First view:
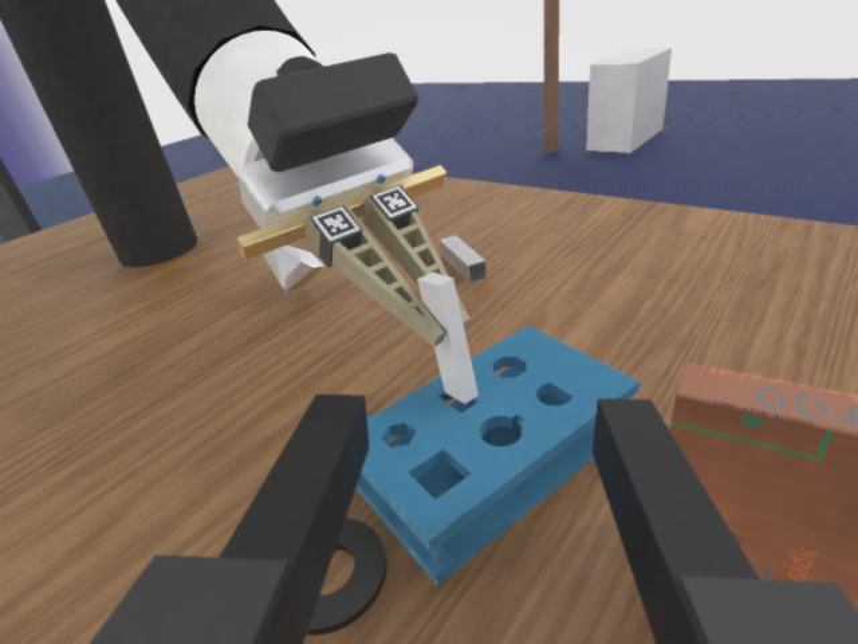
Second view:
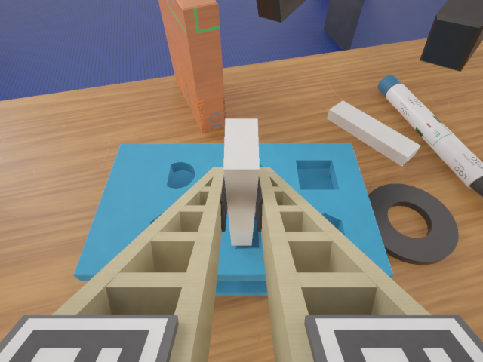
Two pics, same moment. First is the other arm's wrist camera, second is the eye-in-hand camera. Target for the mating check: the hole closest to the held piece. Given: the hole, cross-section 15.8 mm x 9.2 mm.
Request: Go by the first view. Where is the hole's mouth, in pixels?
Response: (457, 398)

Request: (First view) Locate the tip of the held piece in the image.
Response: (461, 393)

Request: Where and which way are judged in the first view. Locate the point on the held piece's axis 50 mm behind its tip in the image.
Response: (438, 294)

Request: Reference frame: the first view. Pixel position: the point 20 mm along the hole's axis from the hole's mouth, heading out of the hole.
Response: (453, 363)

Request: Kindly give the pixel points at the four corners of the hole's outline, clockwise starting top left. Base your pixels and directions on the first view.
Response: (439, 395), (454, 386), (476, 402), (460, 412)

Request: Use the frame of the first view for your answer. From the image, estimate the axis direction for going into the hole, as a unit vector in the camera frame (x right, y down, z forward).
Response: [0.12, 0.83, 0.55]

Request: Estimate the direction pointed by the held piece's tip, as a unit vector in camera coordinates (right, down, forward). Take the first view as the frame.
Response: [0.21, 0.87, 0.45]

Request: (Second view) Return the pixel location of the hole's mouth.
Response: (247, 229)

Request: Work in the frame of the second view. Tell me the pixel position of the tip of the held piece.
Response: (241, 227)

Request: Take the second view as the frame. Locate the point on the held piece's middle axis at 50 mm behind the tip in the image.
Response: (241, 159)

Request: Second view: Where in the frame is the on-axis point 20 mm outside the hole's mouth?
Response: (248, 202)

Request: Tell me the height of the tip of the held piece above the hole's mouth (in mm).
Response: 1.2 mm

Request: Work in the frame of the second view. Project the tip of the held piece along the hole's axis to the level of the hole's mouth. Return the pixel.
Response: (241, 229)

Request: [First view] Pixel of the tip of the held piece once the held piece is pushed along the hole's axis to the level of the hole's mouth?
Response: (461, 395)

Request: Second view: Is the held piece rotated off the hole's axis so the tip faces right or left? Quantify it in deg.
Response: left, 1 degree

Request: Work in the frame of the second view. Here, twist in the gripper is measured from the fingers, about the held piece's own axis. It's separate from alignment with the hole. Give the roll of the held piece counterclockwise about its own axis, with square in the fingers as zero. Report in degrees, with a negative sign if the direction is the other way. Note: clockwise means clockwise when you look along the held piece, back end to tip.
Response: 0

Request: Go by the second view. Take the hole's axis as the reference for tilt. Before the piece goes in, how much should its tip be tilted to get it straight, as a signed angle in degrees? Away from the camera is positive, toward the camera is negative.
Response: -8°

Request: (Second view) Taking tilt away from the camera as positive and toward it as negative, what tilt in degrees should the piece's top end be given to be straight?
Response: +8°

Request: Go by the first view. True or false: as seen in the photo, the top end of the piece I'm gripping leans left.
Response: True
